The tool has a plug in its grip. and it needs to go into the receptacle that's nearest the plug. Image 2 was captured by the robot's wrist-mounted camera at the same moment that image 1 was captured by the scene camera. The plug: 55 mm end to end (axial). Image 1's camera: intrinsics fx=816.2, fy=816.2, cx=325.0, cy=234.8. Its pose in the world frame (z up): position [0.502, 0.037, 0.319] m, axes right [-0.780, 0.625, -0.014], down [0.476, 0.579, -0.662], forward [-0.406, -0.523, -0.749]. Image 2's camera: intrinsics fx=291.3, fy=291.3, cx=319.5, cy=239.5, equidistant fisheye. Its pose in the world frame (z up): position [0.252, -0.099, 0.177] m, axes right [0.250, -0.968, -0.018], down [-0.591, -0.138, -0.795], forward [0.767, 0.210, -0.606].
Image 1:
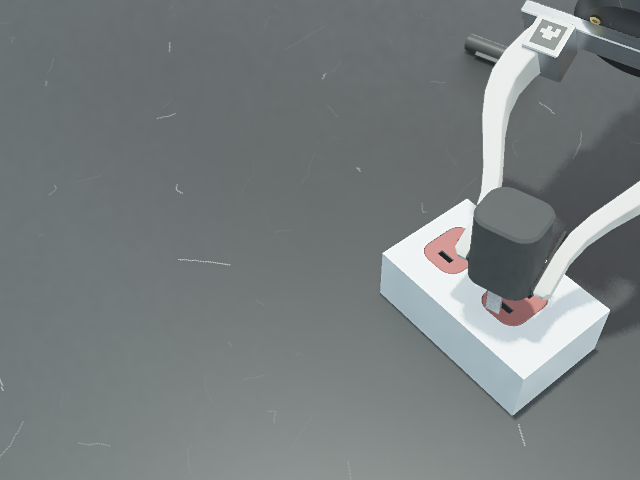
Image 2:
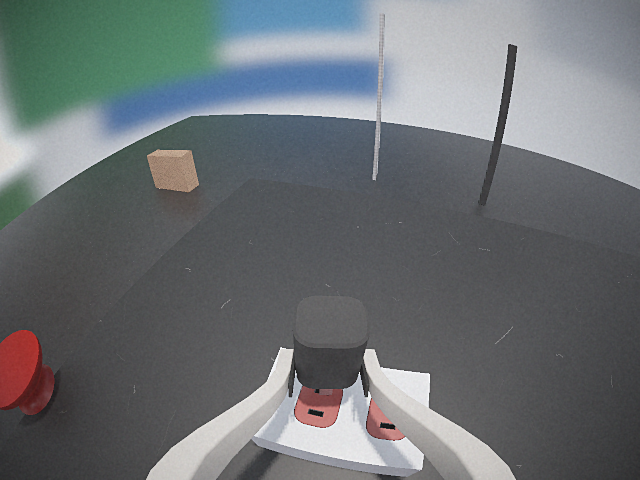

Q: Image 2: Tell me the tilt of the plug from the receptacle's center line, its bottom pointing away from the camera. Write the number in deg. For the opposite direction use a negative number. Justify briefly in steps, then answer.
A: If it were straight, the plug would be seen about 25° from end-on
It's seen about 26° from end-on
Its top leans 26 - 25 = 1° away from the camera, so its bottom points towards the camera
Final answer: -1
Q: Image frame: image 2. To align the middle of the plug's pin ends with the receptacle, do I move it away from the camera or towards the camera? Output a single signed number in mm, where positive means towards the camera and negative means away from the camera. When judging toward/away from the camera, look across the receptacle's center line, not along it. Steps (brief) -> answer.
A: Image 2: bottom at (325, 382), receptacle at (318, 402)
Image 1: bottom at (500, 300), receptacle at (514, 299)
Let g be the gap along the axis, d the offset away from image 2's camera, and s the offset to the right in image 2
s ≈ 3.6 mm
In image 2 it looks 9.9 mm out along the axis: 0.36 g + 0.93 d - 0.03 s = 9.9
In image 1 it looks -2.1 mm out along the axis: 0.62 g - 0.75 d + 0.21 s = -2.1
Solving: g = 5.7 mm, d = 8.5 mm
Final answer: 8.5
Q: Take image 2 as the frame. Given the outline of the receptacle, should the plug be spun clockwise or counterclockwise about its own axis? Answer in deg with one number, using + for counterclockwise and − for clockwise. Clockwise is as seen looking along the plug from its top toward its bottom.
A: -14
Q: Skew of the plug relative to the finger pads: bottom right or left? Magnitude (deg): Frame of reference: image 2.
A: Left, 1°
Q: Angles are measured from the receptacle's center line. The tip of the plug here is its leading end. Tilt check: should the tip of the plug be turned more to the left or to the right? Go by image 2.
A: right
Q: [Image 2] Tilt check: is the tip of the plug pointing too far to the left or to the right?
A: left
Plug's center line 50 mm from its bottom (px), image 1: (513, 221)
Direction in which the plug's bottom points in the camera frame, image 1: [0.06, 0.67, 0.74]
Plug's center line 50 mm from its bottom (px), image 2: (330, 326)
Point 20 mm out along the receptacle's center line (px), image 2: (318, 387)
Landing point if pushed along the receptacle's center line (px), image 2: (325, 387)
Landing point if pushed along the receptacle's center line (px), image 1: (498, 308)
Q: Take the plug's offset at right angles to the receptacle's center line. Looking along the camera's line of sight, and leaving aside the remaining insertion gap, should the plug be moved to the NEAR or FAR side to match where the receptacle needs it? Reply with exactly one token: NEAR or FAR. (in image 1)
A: FAR
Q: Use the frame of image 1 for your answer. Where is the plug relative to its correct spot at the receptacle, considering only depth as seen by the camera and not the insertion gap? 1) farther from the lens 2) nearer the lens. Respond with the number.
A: 2
